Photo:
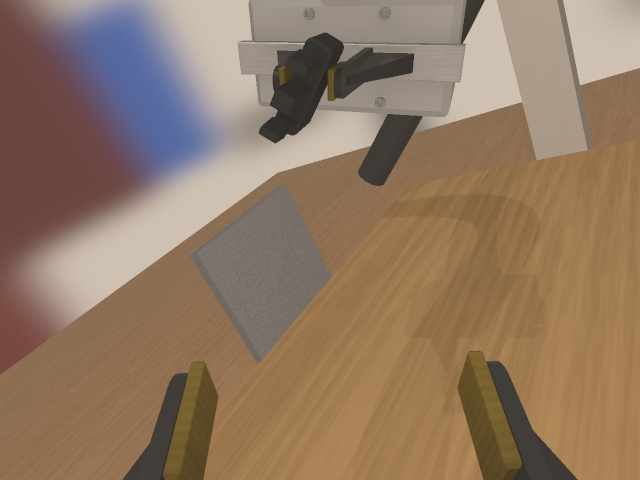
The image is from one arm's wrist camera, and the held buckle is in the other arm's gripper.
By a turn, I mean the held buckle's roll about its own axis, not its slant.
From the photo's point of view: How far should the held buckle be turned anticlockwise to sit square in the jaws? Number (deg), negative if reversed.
+27.2
